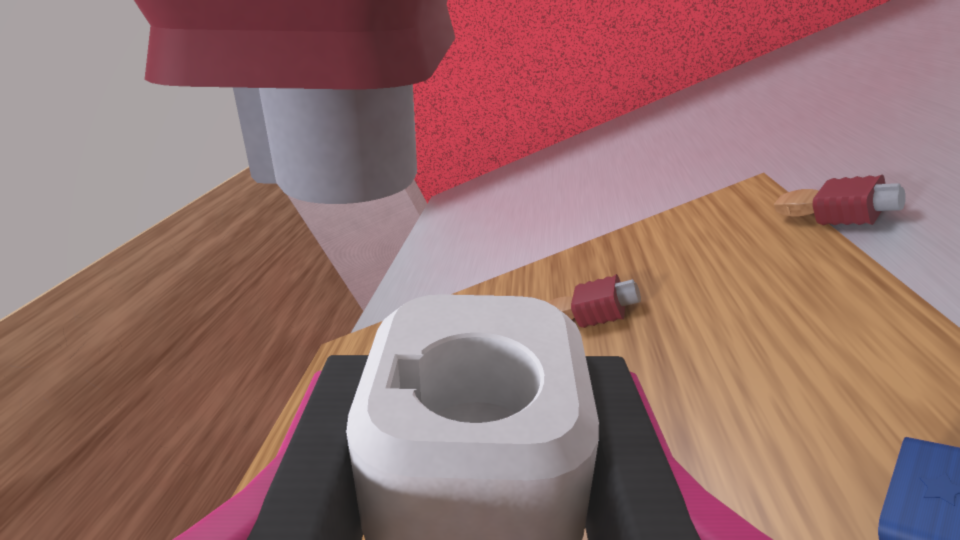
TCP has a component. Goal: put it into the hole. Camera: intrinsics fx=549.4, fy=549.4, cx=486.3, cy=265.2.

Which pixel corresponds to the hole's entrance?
[476, 372]
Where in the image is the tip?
[348, 178]
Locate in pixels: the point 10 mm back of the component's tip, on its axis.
[336, 73]
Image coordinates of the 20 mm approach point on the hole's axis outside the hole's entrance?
[476, 219]
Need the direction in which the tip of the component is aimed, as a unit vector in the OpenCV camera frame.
[-0.01, 0.87, 0.49]
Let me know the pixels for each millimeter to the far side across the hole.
5.6
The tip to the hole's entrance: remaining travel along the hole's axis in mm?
24 mm
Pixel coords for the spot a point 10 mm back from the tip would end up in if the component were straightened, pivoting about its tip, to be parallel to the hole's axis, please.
[336, 73]
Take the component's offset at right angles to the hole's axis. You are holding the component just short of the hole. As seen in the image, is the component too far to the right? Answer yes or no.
No
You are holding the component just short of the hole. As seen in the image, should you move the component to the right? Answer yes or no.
Yes
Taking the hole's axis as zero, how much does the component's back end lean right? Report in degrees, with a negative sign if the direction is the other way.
0
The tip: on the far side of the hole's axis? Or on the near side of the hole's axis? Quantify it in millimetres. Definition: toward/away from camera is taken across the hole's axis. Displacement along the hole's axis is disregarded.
2 mm to the far side
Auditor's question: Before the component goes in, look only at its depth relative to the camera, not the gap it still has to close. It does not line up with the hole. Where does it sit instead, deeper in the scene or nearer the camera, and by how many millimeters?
Deeper in the scene, 2 mm
